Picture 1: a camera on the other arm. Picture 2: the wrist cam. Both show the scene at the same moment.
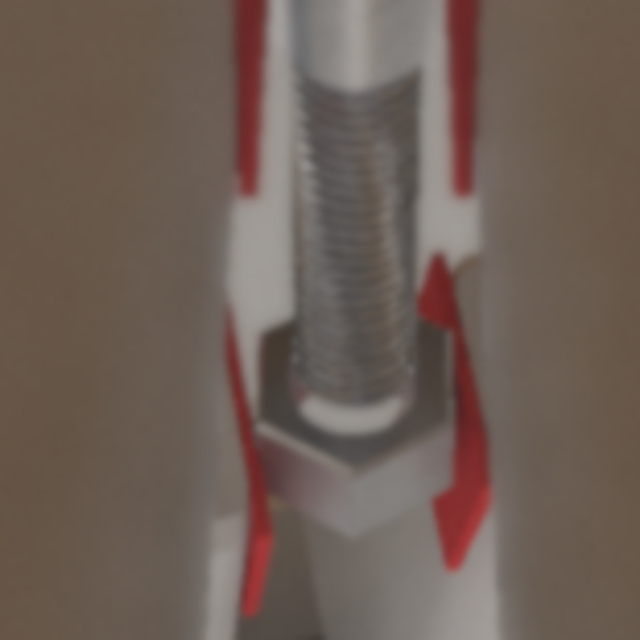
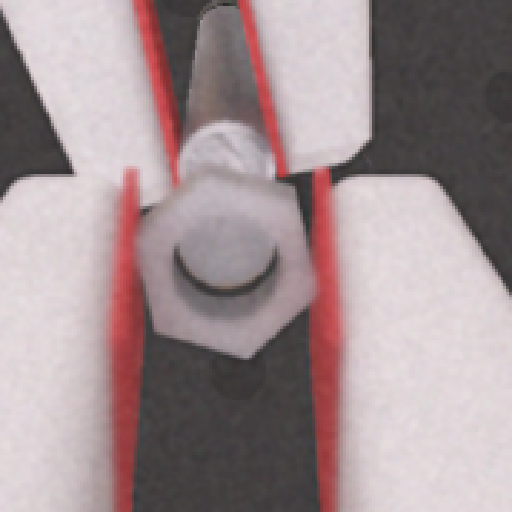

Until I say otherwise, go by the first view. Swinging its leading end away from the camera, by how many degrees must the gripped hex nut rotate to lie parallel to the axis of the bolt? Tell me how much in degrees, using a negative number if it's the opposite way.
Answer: 0
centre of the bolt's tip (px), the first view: (354, 362)
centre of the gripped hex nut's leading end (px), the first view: (354, 375)
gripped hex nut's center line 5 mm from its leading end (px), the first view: (354, 437)
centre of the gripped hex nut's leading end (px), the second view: (226, 247)
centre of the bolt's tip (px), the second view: (226, 242)
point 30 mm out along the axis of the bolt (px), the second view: (226, 396)
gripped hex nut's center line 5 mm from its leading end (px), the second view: (226, 267)
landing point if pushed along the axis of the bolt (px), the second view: (226, 243)
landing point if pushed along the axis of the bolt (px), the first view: (354, 361)
